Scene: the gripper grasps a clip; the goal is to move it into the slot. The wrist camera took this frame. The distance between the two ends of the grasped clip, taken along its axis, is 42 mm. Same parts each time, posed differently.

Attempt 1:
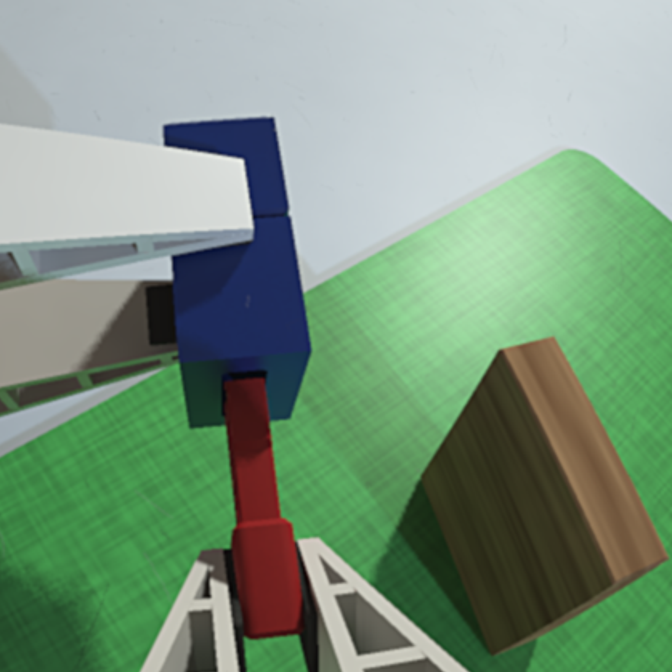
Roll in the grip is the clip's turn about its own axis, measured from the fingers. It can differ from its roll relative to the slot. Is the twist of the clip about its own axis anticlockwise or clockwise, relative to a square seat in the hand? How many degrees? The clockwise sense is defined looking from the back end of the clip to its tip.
0°
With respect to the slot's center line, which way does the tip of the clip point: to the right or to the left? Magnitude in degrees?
0°
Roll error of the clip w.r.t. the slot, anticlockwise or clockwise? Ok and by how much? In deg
0°
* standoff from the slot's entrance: 1 mm

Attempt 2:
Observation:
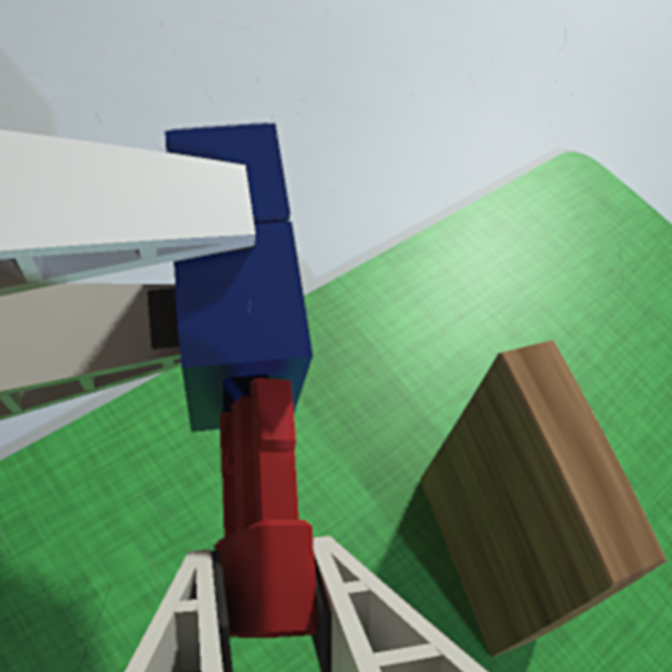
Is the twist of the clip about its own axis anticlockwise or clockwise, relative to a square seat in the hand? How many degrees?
clockwise, 15°
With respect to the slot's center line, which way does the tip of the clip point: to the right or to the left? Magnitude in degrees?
right, 4°
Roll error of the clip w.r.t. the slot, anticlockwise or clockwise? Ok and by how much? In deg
clockwise, 15°
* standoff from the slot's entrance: 1 mm

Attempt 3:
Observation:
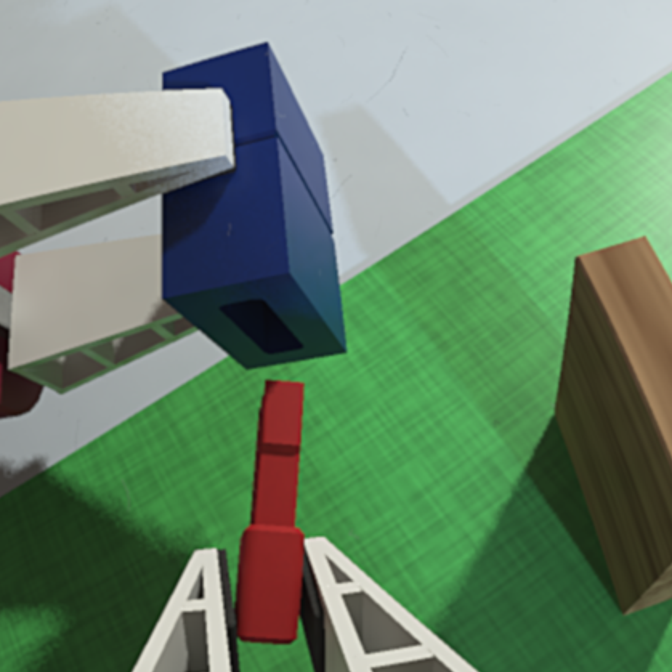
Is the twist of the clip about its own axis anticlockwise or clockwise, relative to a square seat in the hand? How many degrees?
0°
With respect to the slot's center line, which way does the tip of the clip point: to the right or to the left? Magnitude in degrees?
right, 8°
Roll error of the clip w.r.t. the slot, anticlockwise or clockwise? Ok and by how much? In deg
clockwise, 22°
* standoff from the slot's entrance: 11 mm

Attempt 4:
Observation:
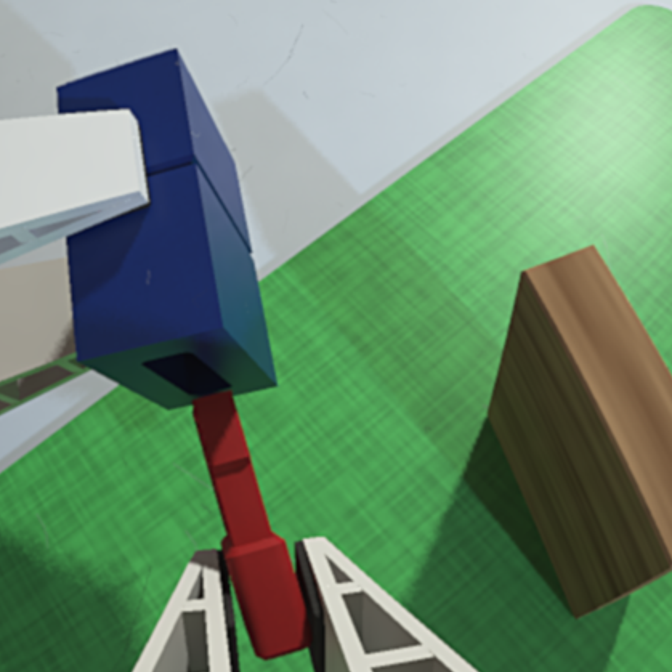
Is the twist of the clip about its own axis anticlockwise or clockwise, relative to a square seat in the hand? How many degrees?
clockwise, 1°
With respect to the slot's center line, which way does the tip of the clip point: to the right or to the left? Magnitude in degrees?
left, 6°
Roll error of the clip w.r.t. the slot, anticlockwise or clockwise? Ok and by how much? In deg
clockwise, 15°
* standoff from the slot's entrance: 2 mm
